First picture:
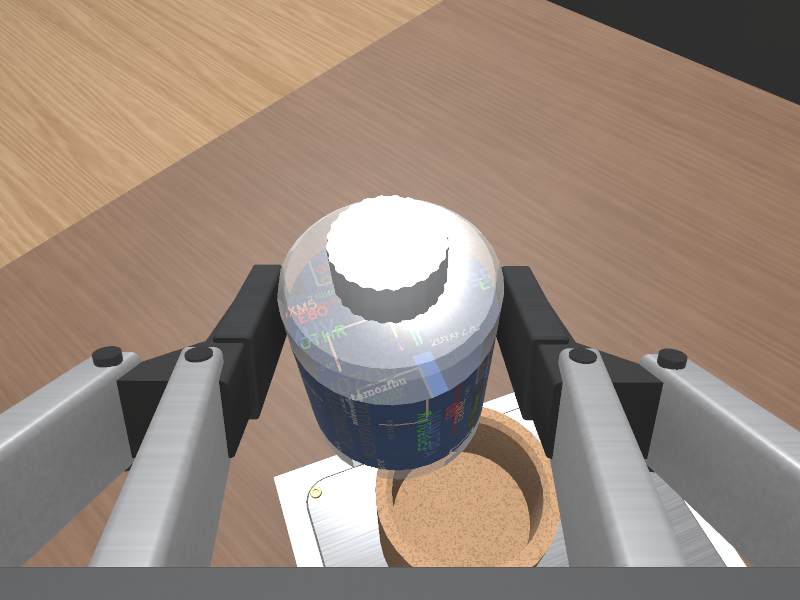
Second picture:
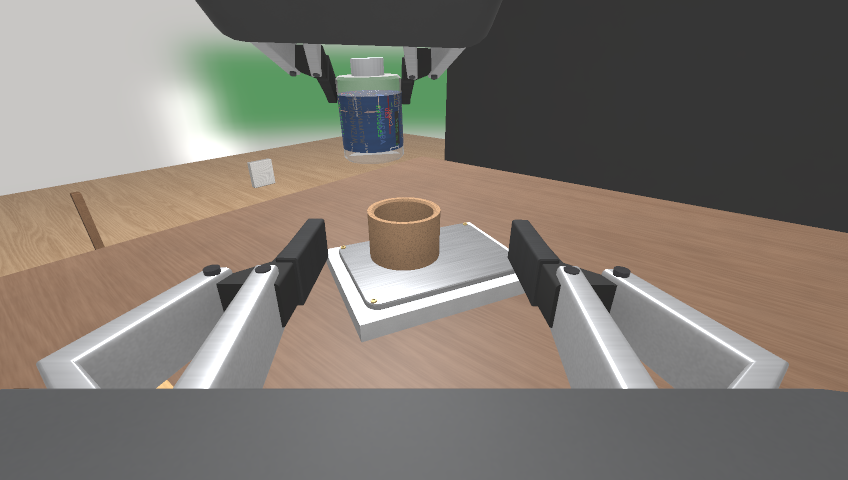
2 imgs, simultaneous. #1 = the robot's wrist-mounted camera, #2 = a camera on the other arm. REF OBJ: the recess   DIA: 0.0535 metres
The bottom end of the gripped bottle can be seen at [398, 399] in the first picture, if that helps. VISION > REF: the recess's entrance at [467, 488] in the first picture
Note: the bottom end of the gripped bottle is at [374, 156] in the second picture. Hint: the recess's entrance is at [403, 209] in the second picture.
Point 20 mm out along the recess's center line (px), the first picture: [472, 466]
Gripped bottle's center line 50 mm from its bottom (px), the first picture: [392, 309]
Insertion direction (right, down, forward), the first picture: [0.00, 0.59, 0.80]
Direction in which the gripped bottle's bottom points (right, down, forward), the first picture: [0.03, 0.56, 0.83]
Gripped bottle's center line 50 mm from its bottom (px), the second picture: [369, 94]
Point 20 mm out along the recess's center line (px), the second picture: [403, 187]
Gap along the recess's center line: 45.0 mm
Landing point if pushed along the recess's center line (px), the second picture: [377, 205]
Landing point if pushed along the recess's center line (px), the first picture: [399, 457]
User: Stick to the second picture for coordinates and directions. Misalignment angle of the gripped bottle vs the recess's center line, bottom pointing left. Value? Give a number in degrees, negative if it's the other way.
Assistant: -1
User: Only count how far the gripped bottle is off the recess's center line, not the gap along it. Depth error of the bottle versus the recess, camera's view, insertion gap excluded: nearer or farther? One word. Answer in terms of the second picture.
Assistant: farther
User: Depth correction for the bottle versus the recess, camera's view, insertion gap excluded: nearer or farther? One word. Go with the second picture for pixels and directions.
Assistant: nearer
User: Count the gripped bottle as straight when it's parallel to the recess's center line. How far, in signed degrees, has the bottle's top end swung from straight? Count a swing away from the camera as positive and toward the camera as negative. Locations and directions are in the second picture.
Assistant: -2°
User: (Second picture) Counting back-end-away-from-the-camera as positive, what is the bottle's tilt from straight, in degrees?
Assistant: -2 degrees
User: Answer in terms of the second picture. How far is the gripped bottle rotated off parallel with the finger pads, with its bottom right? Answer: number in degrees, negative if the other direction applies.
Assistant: 2
